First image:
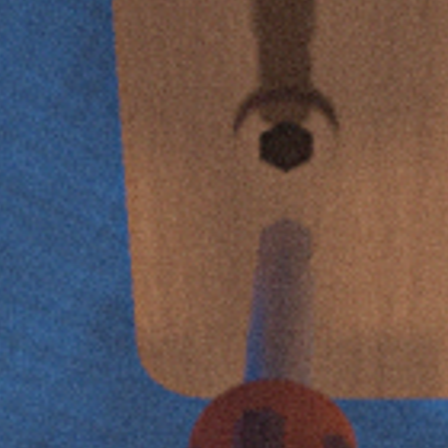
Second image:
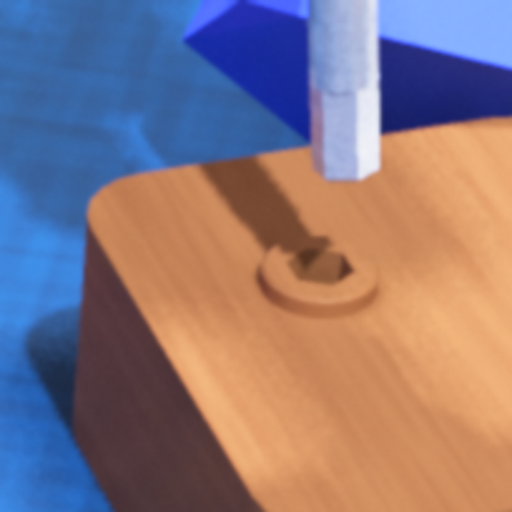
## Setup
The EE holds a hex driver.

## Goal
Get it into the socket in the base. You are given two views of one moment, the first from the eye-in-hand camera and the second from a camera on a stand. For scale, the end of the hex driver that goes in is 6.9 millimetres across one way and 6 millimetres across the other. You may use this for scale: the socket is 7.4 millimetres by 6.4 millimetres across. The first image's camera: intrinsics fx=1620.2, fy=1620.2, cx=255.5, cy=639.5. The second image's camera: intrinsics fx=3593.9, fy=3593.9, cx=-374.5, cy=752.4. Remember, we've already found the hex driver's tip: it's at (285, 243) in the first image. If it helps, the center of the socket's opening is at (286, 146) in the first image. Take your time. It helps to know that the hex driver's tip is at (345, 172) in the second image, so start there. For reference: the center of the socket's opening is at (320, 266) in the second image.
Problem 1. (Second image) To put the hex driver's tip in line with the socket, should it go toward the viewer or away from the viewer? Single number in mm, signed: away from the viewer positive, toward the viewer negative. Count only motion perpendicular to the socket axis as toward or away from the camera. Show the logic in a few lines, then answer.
The second image: tip at (345, 172), socket at (320, 266)
The first image: tip at (285, 243), socket at (286, 146)
Let g be the gap along the axis, d the offset away from the second image's camera, and s the offset to the right in the second image
s ≈ 1.4 mm
In the second image it looks 9.9 mm out along the axis: 0.83 g + 0.56 d = 9.9
In the first image it looks 10.7 mm out along the axis: 0.54 g - 0.75 d + 0.38 s = 10.7
Solving: g = 14.2 mm, d = -3.3 mm
So: 3.3
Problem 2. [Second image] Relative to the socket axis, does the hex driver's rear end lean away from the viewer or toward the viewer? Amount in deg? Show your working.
Tip at (345, 172)
10 mm back along its center line: (343, 80)
If it were straight, that would be at (356, 88)
The difference has a component of 9.6 px away from the viewer
At about 5.15 px/mm, that's 9.6 / 5.15 = 1.9 mm
Its rear end leans asin(1.9 / 10) = 11° that way, so its tip points toward the viewer
So: 11 degrees away
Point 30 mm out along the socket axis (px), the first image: (289, 304)
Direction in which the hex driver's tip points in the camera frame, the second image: [0.12, 0.86, 0.49]
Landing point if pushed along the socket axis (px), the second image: (331, 285)
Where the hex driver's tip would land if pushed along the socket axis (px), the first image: (284, 172)
